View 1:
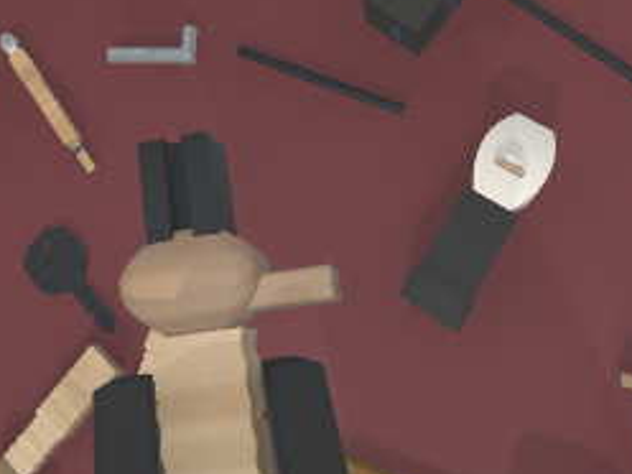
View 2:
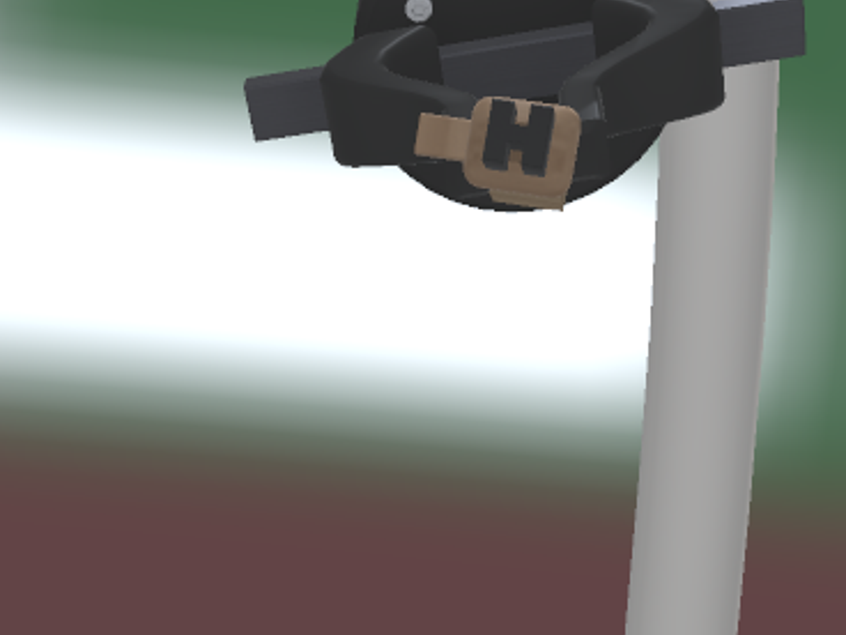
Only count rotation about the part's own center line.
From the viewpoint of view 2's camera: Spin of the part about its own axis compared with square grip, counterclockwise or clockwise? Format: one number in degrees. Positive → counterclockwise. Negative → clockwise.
-17
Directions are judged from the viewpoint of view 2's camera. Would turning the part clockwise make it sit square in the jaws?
No
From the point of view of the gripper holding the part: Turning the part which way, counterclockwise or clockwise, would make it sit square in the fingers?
Clockwise
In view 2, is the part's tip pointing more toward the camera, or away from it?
Toward
